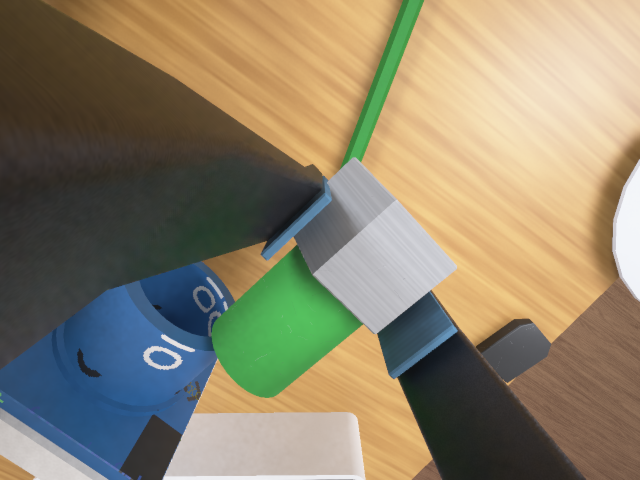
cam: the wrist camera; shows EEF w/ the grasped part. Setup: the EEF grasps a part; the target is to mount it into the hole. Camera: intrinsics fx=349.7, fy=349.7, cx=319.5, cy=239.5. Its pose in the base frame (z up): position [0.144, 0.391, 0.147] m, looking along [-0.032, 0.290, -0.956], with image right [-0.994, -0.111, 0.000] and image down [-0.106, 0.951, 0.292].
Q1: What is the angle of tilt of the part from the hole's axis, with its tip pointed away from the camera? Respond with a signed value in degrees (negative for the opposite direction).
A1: 0
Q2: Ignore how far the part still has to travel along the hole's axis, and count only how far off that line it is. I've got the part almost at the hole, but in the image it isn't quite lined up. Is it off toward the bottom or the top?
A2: bottom
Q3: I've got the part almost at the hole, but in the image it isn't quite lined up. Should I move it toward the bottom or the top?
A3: top
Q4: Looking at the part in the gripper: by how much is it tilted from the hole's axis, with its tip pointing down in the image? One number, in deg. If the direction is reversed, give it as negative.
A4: 0
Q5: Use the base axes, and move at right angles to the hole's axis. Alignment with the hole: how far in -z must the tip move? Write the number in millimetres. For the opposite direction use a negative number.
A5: 9.1
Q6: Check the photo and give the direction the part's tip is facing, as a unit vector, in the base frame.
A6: [0.64, 0.77, 0.00]
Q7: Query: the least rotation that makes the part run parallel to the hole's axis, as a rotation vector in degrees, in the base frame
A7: [0, 0, 0]
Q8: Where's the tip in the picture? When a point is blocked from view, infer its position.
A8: (250, 353)
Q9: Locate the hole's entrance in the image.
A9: (187, 292)
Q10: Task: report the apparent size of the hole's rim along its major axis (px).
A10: 108 px
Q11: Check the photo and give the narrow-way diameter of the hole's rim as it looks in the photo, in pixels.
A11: 60 px
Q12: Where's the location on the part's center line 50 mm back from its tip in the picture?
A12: (364, 253)
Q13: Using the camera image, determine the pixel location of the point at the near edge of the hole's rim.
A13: (157, 310)
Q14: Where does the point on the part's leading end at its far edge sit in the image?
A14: (264, 333)
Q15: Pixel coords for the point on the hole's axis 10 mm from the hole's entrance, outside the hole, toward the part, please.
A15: (207, 273)
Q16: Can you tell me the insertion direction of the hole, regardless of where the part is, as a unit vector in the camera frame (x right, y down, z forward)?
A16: [-0.72, 0.66, 0.20]
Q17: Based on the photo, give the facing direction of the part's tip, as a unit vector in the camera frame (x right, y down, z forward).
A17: [-0.72, 0.66, 0.20]
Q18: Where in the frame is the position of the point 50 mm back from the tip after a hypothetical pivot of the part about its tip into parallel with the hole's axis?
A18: (364, 253)
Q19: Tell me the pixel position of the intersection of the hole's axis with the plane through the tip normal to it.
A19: (194, 285)
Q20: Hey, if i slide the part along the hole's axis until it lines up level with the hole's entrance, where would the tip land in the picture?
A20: (243, 359)
